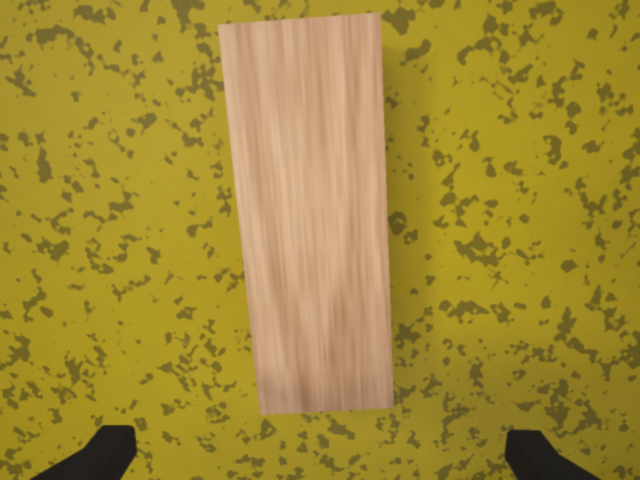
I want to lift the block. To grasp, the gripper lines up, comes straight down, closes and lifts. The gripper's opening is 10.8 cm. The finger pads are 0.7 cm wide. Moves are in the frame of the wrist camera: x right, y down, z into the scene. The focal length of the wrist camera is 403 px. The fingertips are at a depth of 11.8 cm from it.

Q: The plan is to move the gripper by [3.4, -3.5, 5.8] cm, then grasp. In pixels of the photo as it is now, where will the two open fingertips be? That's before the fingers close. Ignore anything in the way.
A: [275, 294] and [522, 296]

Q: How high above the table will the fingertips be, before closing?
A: 2.1 cm

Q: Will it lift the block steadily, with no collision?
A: No
